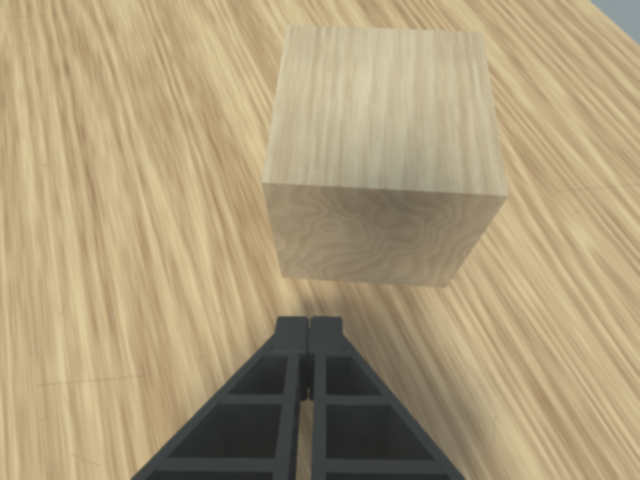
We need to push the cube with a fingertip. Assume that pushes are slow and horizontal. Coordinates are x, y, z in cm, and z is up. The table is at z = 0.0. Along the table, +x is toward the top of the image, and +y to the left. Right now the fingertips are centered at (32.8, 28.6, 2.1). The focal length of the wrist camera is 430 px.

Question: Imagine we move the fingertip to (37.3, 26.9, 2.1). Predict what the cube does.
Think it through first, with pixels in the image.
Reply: The push goes from (309, 339) to (357, 213).
In the image, it goes mostly up.
The center of mass is at (372, 166). Projected to the push's height, it's at (370, 183).
The push's line passes through the center of mass.
Pushing up, through the center of mass, slides it with almost no turn.
Answer: It slides along with almost no turn.

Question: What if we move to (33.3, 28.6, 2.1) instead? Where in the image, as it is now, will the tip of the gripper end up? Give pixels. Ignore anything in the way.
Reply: (309, 324)

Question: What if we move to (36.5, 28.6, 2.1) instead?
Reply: (310, 233)

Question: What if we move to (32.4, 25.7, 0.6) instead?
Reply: (396, 363)

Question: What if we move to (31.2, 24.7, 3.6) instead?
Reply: (455, 383)
